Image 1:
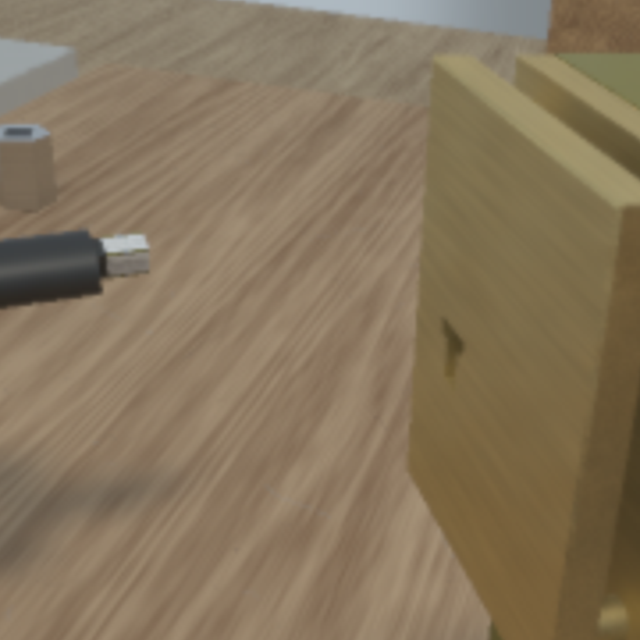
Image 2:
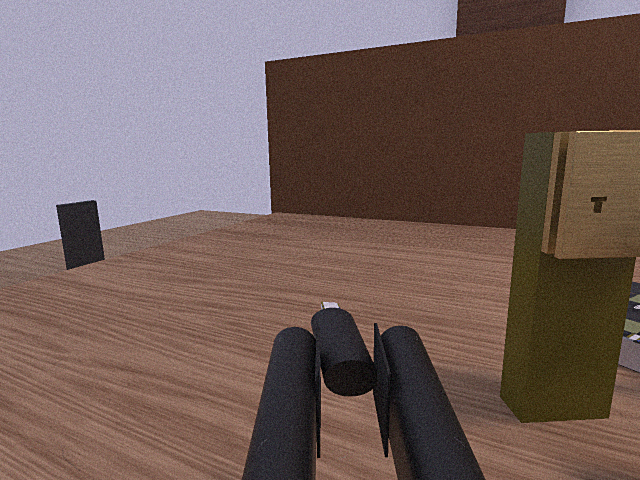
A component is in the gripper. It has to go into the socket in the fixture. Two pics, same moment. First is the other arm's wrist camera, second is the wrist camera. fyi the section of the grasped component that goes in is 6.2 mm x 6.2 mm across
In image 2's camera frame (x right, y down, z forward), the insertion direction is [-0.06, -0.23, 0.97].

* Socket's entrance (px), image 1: (451, 357)
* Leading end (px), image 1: (147, 255)
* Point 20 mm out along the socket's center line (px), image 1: (264, 373)
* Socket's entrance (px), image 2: (598, 205)
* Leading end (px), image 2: (328, 309)
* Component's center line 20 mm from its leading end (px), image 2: (338, 338)
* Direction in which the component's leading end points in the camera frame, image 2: [-0.13, -0.28, 0.95]
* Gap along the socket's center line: 20 mm
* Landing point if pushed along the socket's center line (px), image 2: (324, 290)
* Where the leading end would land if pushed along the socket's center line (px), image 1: (253, 249)
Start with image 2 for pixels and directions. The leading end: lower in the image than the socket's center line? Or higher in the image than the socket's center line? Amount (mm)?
34 mm lower
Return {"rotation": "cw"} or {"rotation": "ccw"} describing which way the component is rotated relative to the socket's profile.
{"rotation": "cw"}
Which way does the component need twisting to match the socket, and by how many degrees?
Counterclockwise, 9°
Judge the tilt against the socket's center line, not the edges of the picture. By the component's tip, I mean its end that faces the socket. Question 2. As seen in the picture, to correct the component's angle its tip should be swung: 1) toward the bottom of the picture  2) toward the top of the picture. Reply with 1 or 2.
1
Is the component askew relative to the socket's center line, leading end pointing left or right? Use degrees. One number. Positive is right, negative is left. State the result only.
-4
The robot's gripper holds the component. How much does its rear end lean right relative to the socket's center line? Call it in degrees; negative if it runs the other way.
4
